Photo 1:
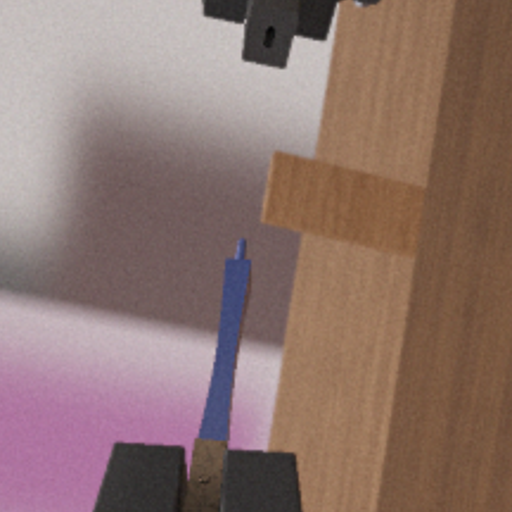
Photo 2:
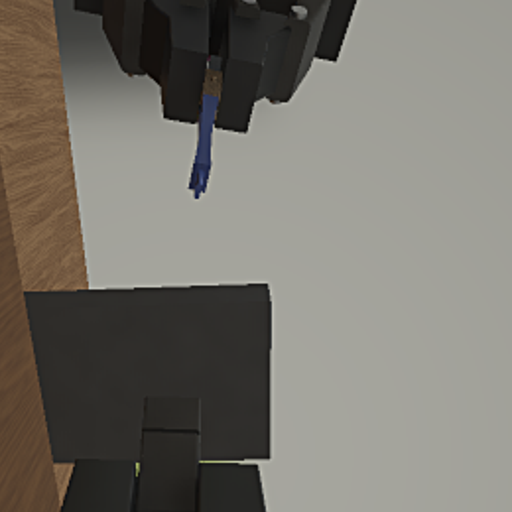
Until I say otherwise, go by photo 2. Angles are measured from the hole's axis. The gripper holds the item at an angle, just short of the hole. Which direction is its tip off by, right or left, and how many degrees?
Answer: Left, 3 degrees
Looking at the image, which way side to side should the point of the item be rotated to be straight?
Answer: Right
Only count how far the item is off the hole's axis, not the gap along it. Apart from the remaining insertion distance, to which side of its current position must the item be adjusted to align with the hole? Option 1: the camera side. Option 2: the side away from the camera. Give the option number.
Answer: 2
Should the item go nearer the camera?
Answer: No
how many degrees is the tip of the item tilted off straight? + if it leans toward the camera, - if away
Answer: +4°
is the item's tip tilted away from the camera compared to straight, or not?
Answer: no
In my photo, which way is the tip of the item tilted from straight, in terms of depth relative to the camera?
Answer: Toward the camera
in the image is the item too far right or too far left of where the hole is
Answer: too far right
